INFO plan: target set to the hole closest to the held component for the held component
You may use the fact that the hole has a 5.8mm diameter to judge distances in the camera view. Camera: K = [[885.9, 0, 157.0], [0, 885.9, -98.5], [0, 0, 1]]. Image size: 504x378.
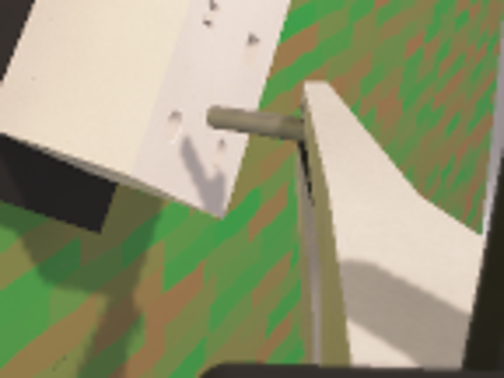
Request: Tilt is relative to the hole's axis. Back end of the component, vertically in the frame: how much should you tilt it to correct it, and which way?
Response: 6°, down

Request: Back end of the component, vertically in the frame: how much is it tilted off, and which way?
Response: 6°, up

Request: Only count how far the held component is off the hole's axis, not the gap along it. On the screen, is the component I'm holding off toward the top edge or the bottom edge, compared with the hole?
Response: top

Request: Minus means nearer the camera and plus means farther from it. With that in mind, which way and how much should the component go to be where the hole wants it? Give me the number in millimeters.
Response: +3.6 mm

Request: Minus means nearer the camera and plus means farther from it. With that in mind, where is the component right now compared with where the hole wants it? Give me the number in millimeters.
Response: -3.6 mm

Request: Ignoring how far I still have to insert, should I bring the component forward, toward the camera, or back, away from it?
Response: I should bring it back.
